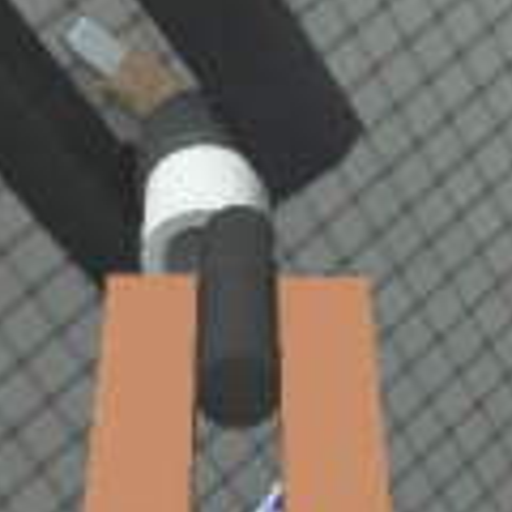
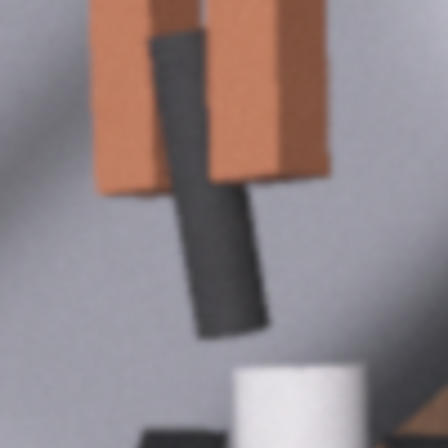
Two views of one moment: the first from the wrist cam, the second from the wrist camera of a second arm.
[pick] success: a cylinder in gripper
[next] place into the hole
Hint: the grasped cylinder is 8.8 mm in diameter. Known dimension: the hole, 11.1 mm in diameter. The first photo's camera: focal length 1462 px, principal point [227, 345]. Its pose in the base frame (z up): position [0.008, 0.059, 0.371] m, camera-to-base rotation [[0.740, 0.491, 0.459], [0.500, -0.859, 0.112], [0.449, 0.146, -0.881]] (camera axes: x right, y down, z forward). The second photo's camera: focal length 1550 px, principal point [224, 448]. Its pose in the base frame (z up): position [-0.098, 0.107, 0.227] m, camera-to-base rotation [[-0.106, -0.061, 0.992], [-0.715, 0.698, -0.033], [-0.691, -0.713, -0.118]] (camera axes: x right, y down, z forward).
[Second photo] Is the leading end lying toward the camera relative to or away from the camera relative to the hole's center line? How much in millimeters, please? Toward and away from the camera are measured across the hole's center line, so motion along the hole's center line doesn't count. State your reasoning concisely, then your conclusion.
The second photo: leading end at [233, 331], hole at [301, 367]
The first photo: leading end at [238, 237], hole at [205, 259]
Let g be the gap along the axis, d the offset away from the second photo's camera, and s the offset to the right in the second photo
s ≈ -7.9 mm
In the second photo it looks 4.4 mm out along the axis: 1.0 g + 0.01 d = 4.4
In the first photo it looks 3.9 mm across the axis (right is positive): 0.67 d - 0.75 s = 3.9
Solving: g = 4.4 mm, d = -3.0 mm
So: toward, 3.0 mm
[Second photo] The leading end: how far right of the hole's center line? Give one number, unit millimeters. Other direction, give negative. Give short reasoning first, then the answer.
Leading end at [233, 331], hole at [301, 367]
Gap along the axis ≈ 4.4 mm
Pushed straight in, it lands at [234, 369]
Its miss has a component of 66.7 px left
Scale that way ≈ 8.48 px/mm
Offset = 66.7 / 8.48 = 7.9 mm
So: -7.9
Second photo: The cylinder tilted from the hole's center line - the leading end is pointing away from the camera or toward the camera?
away
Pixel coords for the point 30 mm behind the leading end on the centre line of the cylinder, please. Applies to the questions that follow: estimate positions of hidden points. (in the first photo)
[237, 370]
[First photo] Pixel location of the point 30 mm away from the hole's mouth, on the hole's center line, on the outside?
[200, 434]
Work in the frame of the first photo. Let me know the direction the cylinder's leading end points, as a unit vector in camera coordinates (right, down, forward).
[0.01, -0.52, 0.85]
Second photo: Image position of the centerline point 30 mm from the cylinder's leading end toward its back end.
[190, 71]
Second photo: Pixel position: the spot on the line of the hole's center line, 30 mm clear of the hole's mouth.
[295, 112]
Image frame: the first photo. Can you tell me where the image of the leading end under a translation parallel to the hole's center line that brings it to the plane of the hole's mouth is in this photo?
[238, 214]
